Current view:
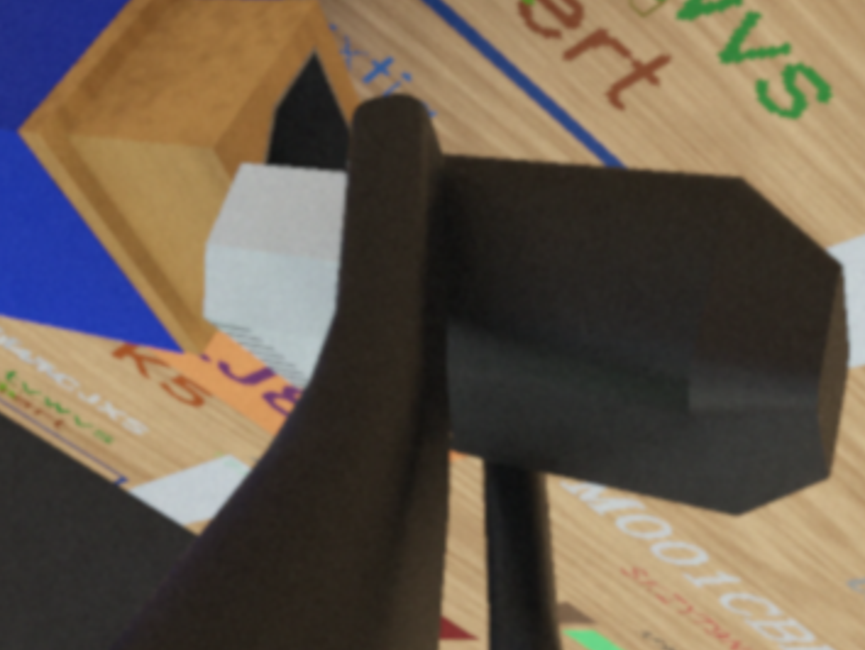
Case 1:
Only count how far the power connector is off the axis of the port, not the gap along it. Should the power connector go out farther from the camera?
Yes

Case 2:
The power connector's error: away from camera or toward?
Toward the camera.

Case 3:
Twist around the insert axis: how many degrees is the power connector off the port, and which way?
13°, counterclockwise

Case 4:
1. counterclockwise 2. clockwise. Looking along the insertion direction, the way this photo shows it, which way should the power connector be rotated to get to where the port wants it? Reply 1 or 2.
2

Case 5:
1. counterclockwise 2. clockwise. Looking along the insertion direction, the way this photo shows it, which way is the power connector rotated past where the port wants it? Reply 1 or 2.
1

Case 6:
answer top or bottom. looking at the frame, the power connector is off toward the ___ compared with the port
bottom

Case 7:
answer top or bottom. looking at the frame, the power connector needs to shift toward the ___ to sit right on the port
top

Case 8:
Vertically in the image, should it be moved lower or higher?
Higher
